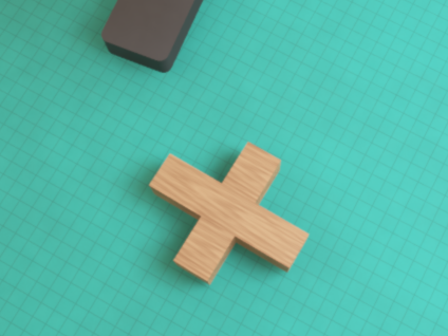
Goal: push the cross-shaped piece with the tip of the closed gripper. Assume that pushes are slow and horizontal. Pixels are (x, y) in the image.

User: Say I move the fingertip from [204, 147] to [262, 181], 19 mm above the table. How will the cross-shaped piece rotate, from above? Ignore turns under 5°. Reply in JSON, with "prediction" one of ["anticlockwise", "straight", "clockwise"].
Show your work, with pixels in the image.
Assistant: In the image, it goes mostly right.
The center of mass is at [228, 213].
The push's line passes above the center of mass.
Pushing right, above the center of mass, turns it clockwise.
Answer: {"prediction": "clockwise"}
